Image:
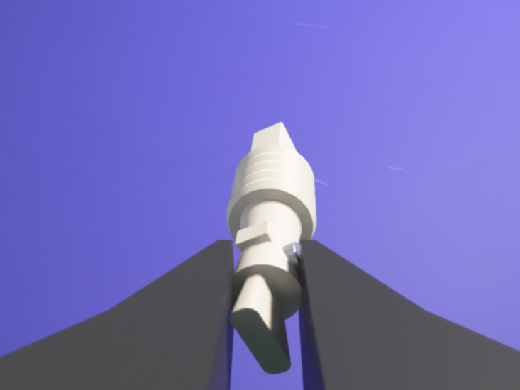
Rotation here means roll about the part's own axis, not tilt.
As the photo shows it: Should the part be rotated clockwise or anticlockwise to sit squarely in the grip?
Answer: Clockwise
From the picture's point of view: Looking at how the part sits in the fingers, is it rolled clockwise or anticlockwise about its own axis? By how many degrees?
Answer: 26° anticlockwise
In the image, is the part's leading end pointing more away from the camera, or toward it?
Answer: Away
